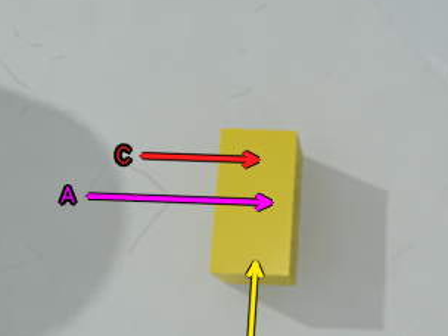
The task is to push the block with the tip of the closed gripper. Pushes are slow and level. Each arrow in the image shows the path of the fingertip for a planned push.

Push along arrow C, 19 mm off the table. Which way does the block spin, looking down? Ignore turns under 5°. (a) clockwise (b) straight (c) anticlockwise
a
